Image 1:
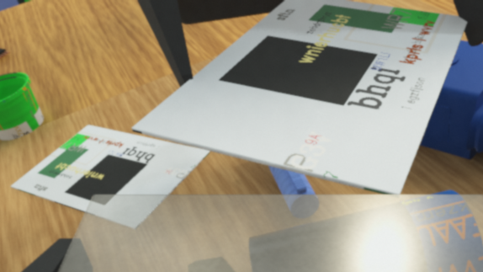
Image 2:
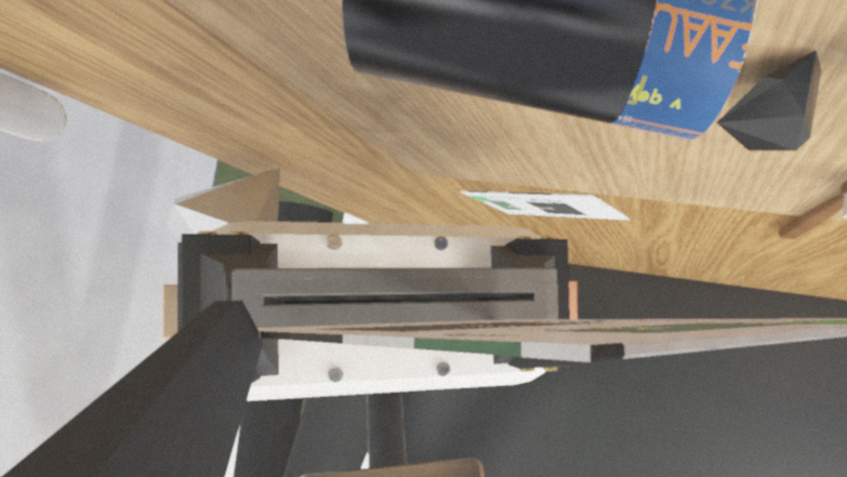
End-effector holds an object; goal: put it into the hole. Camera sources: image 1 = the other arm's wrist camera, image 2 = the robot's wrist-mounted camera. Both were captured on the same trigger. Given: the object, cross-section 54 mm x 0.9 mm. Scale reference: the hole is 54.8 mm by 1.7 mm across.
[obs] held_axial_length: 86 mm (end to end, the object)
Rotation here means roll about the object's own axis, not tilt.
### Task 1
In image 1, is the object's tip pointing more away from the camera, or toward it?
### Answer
Toward
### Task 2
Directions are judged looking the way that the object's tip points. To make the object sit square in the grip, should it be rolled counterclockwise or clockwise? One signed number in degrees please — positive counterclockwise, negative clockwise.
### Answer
0
